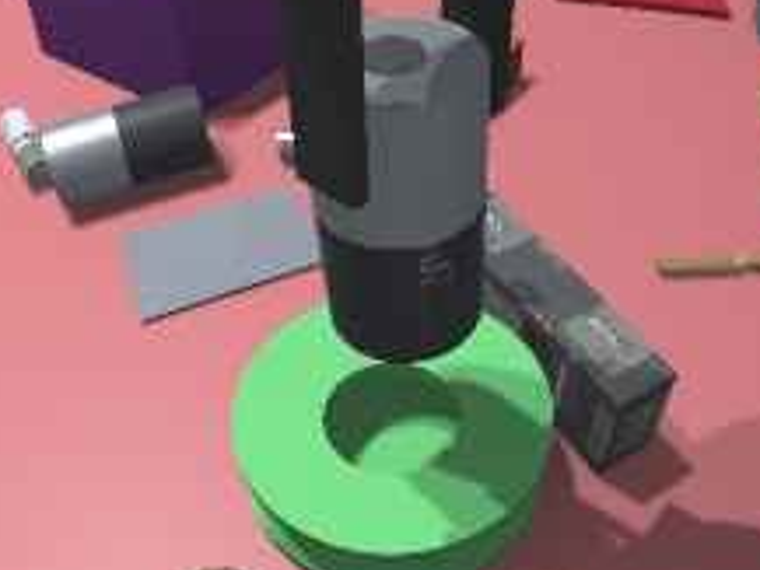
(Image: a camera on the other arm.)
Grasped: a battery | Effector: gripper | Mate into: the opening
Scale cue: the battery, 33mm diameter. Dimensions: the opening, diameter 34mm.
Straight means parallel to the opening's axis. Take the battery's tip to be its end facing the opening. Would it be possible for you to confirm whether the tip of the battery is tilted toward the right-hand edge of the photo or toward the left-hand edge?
It is tilted toward the right-hand edge.
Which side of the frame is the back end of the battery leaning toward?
Left
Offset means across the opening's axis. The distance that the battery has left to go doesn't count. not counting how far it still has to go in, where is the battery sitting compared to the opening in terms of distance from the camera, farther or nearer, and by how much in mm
farther, 4.3 mm
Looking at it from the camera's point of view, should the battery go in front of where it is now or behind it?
front
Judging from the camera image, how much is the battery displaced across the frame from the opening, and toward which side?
4.1 mm toward the right
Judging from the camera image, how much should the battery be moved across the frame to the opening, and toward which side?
4.1 mm toward the left
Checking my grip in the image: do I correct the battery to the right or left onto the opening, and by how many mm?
Left, 4.1 mm
